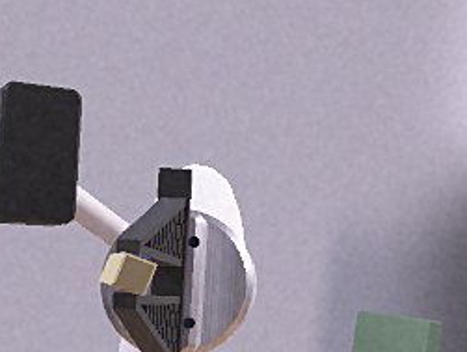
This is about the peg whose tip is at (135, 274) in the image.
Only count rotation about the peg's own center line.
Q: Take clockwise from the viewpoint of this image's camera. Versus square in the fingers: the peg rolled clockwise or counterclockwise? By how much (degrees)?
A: 18.2 deg clockwise

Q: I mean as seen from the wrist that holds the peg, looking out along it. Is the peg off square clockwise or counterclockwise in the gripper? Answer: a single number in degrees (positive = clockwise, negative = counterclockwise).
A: -18.2

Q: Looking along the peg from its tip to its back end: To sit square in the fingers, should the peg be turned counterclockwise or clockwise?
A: counterclockwise
